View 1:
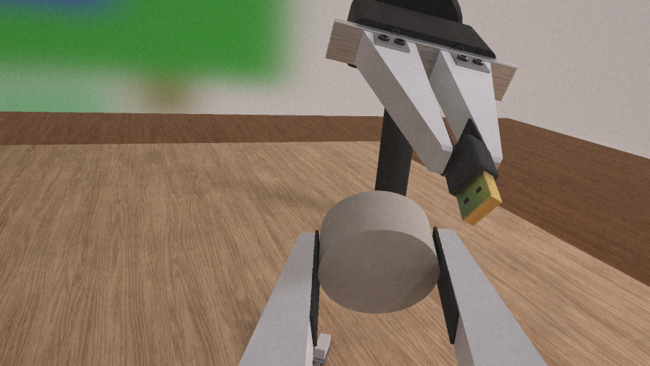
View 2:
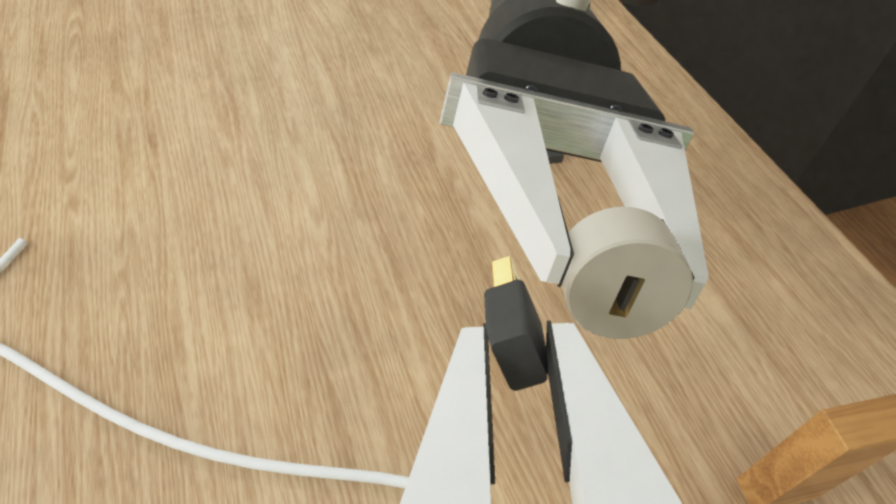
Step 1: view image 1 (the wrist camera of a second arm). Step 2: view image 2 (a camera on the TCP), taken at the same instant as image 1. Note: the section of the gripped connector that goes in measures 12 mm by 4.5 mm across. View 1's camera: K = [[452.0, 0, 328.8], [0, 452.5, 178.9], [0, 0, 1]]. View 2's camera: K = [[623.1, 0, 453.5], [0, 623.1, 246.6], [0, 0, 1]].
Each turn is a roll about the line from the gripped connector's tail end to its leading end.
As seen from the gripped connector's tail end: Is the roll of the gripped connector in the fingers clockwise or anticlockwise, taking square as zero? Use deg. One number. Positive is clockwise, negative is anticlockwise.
-19

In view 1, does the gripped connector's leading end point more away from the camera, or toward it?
toward

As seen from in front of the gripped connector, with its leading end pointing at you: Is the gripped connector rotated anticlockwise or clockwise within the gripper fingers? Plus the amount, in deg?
19° clockwise

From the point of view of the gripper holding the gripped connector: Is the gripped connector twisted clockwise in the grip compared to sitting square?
no

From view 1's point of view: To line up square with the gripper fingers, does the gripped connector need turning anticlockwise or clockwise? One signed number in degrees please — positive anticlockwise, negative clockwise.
+19
